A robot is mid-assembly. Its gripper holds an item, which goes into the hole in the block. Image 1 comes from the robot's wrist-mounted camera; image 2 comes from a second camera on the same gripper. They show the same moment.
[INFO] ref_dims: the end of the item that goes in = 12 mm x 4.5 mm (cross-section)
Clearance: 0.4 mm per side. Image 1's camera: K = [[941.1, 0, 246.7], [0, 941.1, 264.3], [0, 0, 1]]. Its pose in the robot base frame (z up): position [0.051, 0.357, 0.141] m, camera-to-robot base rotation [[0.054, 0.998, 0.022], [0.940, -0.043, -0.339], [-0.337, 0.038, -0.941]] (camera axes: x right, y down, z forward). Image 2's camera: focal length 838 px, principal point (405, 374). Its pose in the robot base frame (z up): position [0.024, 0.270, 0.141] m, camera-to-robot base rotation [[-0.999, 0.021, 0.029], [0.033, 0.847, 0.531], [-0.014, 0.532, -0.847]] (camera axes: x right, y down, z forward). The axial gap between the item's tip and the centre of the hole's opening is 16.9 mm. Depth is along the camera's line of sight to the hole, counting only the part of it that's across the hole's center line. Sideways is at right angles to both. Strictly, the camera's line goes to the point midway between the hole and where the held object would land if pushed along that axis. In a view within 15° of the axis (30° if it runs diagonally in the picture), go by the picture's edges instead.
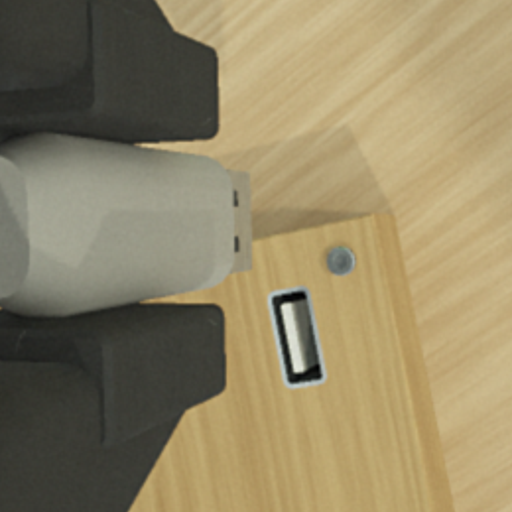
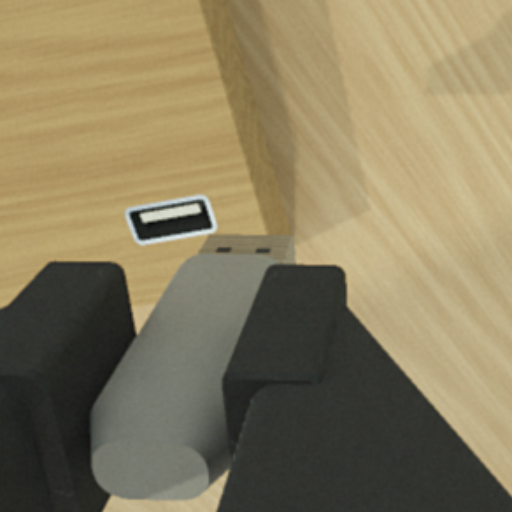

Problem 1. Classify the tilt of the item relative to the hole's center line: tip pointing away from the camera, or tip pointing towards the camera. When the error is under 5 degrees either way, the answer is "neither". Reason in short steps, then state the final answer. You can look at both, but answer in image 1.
Tip at (234, 221)
30 mm back along its center line: (119, 224)
If it were straight, that would be at (121, 219)
The difference has a component of 2.9 px away from the camera
At about 9.69 px/mm, that's 2.9 / 9.69 = 0.3 mm
Its tail end leans asin(0.3 / 30) = 1° that way, so its tip points towards the camera
Answer: neither
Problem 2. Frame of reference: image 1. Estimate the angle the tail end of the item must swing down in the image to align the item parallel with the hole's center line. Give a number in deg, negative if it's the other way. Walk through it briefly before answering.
Tip at (234, 221)
30 mm back along its center line: (119, 224)
If it were straight, that would be at (121, 219)
The difference has a component of 3.9 px down in the image
At about 10.75 px/mm, that's 3.9 / 10.75 = 0.4 mm
Its tail end leans asin(0.4 / 30) = 1° that way, so its tip points up in the image
Answer: -1
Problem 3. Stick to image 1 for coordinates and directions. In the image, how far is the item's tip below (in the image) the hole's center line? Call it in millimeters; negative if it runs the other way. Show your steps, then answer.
Tip at (234, 221), hole at (296, 337)
Gap along the axis ≈ 16.9 mm
Pushed straight in, it lands at (277, 222)
Its miss has a component of 117.1 px up in the image
Scale that way ≈ 7.17 px/mm
Offset = 117.1 / 7.17 = 16.3 mm
Answer: -16.3
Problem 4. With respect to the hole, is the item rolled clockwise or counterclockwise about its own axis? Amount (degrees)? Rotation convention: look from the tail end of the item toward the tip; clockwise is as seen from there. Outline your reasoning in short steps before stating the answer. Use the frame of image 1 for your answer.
Across its tip, its midline runs from (233, 172) to (236, 270)
Matched to the hole, that would run from (225, 173) to (244, 269)
So it's rolled about 11° clockwise
Answer: 11 degrees clockwise
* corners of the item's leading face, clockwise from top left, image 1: (216, 173), (250, 171), (253, 270), (219, 270)
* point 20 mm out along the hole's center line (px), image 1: (248, 356)
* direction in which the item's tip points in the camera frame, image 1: [0.34, -0.05, 0.94]
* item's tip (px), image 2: (252, 249)
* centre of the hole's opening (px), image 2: (171, 220)
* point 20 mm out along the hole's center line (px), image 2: (135, 274)
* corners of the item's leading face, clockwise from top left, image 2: (208, 233), (294, 234), (296, 264), (212, 263)
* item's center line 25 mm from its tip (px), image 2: (213, 335)
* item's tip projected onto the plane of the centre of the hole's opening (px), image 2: (270, 205)
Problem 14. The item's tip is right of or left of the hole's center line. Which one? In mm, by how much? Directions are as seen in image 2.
12.3 mm right
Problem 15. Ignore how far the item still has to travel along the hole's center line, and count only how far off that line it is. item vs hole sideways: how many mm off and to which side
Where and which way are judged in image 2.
12.3 mm, right
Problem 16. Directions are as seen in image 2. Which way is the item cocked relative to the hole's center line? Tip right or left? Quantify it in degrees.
1 degree right
